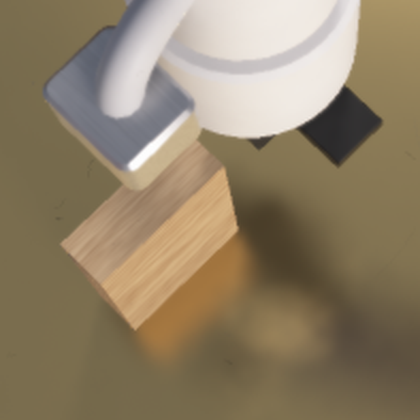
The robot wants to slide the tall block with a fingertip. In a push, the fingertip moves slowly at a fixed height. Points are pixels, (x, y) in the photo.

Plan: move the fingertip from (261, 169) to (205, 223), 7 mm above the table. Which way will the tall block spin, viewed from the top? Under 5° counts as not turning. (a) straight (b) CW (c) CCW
a
